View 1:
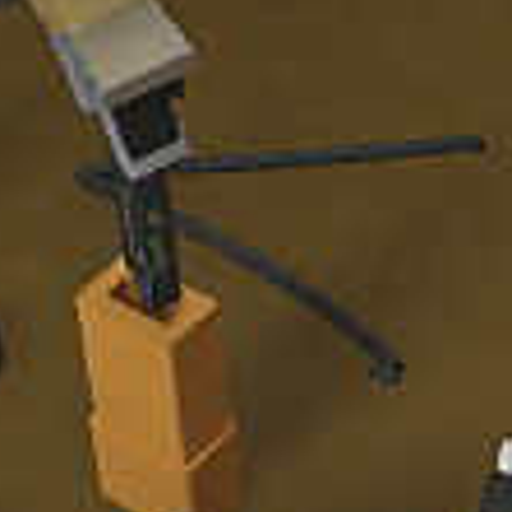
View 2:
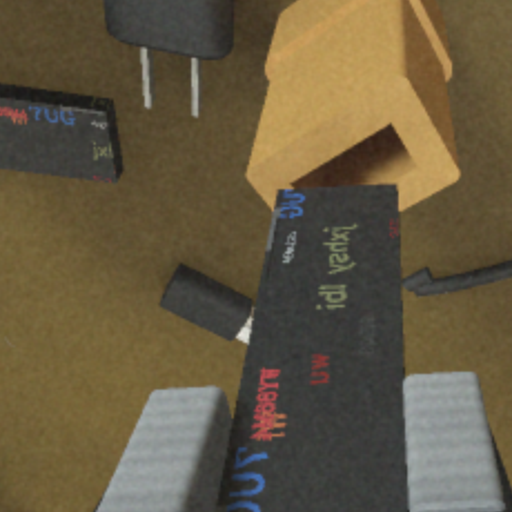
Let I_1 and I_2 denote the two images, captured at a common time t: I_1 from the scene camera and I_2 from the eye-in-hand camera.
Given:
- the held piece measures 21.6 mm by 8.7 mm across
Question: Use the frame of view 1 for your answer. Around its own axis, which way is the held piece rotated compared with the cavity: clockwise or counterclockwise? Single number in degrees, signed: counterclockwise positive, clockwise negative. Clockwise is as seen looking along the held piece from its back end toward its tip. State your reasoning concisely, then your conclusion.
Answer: Across its tip, its midline runs from [138, 287] to [167, 277]
Matched to the cavity, that would run from [143, 291] to [163, 273]
So it's rolled about 28° clockwise
Answer: -28
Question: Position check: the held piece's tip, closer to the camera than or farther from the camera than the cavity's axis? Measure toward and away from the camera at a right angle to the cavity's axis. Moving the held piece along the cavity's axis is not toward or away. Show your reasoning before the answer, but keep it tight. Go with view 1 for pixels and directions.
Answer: View 1: tip at [153, 282], cavity at [146, 300]
View 2: tip at [340, 207], cavity at [353, 175]
Let g be the gap along the axis, d the offset away from view 1's camera, and s the offset to the right in view 1
s ≈ 2.6 mm
In view 1 it looks 4.6 mm out along the axis: 0.73 g + 0.68 d = 4.6
In view 2 it looks -2.1 mm across the axis (right is positive): 0.99 d - 0.15 s = -2.1
Solving: g = 7.9 mm, d = -1.7 mm
Answer: Closer
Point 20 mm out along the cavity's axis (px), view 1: [139, 247]
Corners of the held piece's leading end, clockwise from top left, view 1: [124, 264], [153, 254], [182, 301], [153, 311]
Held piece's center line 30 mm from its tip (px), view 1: [142, 200]
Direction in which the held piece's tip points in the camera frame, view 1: [0.01, 0.69, 0.72]
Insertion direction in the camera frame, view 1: [0.01, 0.69, 0.72]
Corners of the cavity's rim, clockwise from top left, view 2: [289, 183], [391, 122], [417, 166], [319, 222]
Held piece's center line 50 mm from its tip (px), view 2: [325, 402]
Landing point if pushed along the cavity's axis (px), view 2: [341, 186]
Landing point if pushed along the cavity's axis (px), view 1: [155, 303]
